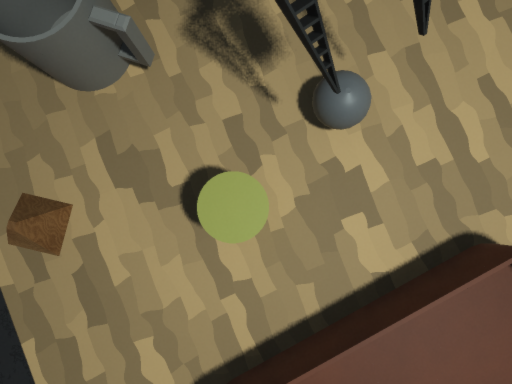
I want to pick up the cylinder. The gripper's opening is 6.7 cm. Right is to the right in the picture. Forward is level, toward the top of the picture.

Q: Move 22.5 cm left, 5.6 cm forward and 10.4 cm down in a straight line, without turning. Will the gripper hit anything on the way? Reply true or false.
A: true
